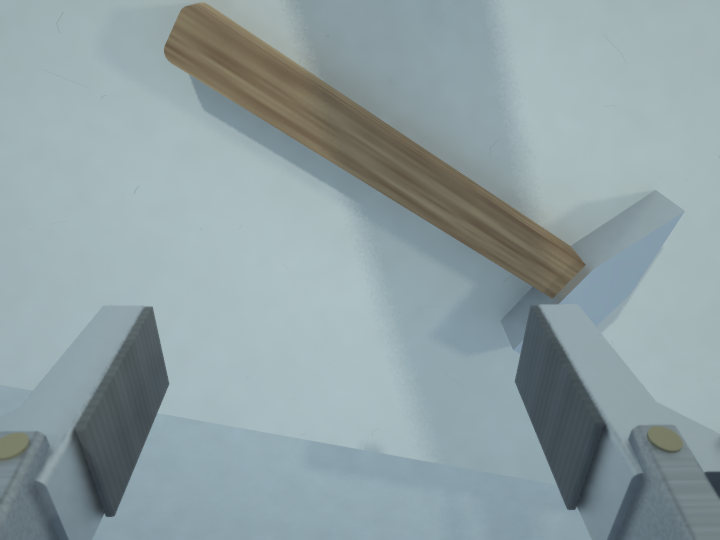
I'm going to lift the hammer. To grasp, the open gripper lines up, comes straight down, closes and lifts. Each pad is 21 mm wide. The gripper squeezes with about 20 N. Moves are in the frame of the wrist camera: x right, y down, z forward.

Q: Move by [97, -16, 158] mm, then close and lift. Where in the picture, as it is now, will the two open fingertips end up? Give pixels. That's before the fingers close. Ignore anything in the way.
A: [467, 270] and [617, 270]

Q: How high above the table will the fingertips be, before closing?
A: 16 mm

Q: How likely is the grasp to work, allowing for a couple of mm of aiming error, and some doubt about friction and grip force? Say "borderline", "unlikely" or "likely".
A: unlikely

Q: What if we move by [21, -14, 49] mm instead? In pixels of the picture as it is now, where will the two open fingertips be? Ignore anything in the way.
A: [291, 277] and [542, 276]

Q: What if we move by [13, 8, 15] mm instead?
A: [237, 369] and [554, 367]

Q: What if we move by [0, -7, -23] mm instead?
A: [112, 323] and [560, 321]
